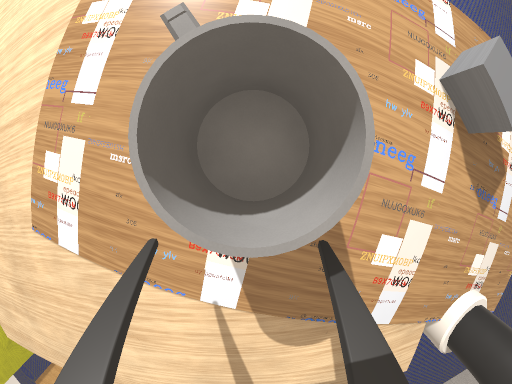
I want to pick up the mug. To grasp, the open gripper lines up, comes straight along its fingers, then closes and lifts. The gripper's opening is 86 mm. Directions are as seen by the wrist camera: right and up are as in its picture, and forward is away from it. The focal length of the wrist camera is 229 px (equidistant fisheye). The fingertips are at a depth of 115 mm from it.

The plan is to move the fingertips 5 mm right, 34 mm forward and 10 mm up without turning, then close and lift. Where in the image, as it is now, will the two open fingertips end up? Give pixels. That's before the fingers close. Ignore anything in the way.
[184, 216] and [312, 216]

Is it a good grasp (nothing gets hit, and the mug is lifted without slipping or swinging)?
No.
